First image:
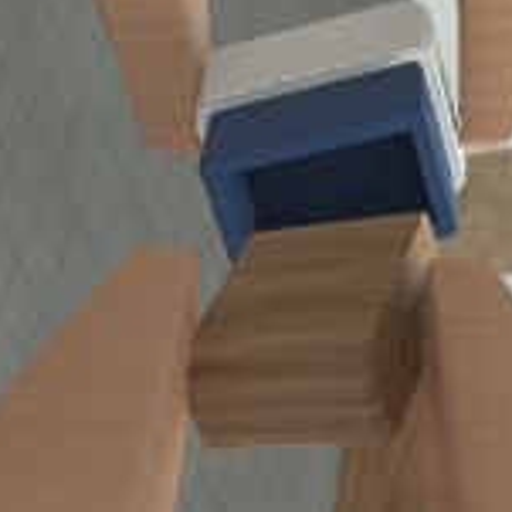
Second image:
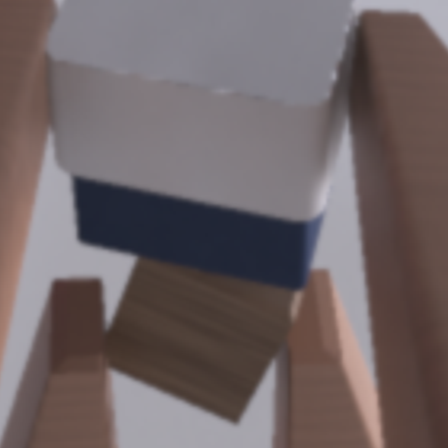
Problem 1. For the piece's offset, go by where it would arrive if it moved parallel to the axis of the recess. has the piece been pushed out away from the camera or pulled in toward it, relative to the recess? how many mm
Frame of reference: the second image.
pushed out away from the camera, 2.1 mm

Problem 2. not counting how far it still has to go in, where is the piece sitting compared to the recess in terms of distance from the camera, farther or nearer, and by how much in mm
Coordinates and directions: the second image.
farther, 2.1 mm

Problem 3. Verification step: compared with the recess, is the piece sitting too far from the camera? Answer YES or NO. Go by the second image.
YES

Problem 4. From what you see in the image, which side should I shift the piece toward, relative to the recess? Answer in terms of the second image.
The left

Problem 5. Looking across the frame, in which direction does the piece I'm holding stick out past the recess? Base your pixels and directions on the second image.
To the right.

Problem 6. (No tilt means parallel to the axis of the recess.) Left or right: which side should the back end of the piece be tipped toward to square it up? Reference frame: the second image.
Right

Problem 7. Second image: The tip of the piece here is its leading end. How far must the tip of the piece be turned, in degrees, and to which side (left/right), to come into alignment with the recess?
15.3 degrees, left

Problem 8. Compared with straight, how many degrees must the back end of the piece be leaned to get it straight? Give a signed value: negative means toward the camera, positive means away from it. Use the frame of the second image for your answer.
-4.2°

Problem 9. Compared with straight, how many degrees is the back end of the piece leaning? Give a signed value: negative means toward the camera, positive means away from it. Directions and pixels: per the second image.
+4.2°
